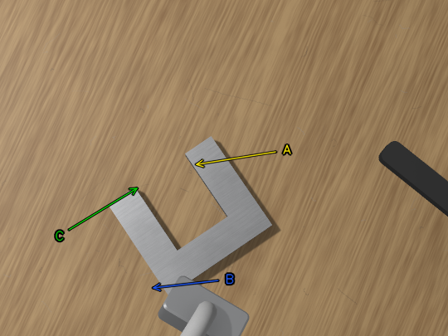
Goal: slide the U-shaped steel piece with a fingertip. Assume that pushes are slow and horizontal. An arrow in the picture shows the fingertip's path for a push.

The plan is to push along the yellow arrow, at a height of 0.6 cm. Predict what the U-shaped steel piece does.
It slides, and turns counterclockwise by about 25° (seen from above).
